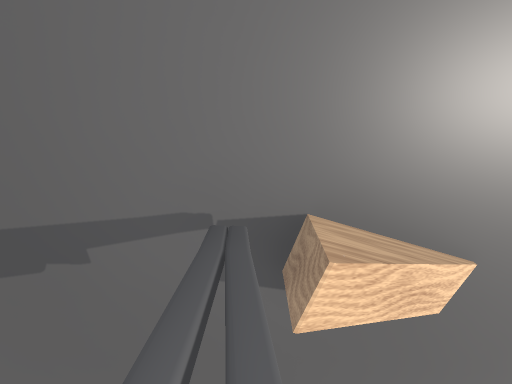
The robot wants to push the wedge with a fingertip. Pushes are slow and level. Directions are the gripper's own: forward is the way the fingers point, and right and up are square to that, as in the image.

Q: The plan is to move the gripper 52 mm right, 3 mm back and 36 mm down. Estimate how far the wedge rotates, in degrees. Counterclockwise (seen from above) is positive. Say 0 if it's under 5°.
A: 18

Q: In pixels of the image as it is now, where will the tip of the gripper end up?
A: [318, 289]

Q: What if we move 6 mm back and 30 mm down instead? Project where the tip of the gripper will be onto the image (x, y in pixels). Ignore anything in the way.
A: [227, 285]
